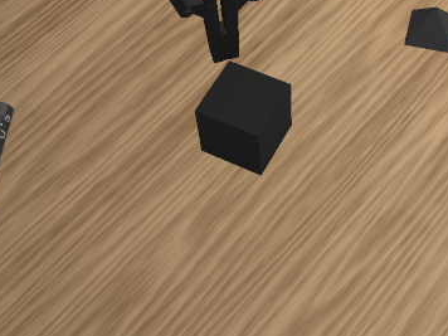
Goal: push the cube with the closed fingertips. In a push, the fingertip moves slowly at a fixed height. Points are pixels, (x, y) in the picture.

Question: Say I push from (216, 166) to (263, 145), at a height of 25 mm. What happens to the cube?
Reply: It slides, and turns counterclockwise by about 30° (seen from above).

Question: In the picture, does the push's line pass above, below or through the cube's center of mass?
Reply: Below it

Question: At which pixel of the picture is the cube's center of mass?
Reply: (245, 118)

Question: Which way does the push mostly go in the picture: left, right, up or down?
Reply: right
